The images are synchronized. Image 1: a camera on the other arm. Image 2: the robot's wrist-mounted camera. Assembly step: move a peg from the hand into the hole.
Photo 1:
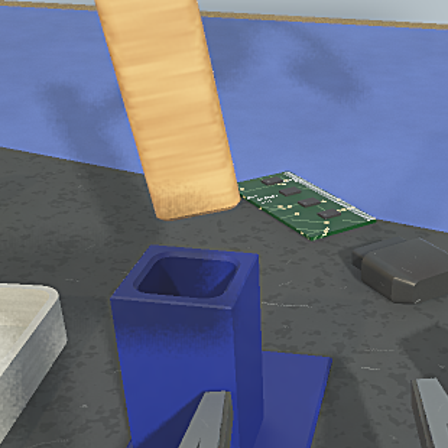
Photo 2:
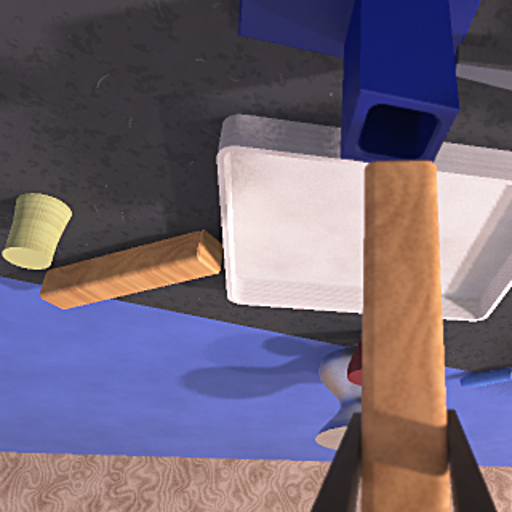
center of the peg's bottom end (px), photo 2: (401, 176)
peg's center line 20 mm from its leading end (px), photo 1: (173, 102)
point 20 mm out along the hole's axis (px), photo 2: (398, 196)
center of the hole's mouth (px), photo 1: (188, 273)

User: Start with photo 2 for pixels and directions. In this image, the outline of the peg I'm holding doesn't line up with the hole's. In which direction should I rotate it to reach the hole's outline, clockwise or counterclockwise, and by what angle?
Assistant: Clockwise, 18°.
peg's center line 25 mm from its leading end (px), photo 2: (402, 272)
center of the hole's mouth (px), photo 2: (397, 135)

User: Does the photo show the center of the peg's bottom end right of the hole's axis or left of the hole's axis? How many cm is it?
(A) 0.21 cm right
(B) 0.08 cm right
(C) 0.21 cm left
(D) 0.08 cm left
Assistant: B
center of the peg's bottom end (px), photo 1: (198, 201)
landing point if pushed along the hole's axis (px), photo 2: (399, 126)

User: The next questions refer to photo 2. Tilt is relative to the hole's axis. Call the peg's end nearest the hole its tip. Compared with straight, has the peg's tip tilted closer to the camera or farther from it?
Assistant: Closer to the camera.

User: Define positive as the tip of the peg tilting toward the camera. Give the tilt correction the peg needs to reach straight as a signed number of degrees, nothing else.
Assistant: -9
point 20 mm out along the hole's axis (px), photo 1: (180, 184)

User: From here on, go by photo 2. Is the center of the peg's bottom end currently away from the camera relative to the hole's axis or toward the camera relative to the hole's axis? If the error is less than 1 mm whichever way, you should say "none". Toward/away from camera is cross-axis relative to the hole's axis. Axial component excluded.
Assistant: toward

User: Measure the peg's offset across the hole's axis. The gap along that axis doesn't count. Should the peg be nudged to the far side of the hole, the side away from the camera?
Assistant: Yes
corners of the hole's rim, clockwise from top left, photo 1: (159, 251), (239, 258), (219, 297), (132, 289)
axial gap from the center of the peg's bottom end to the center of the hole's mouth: 1.67 cm
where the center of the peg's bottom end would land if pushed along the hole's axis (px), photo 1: (204, 274)
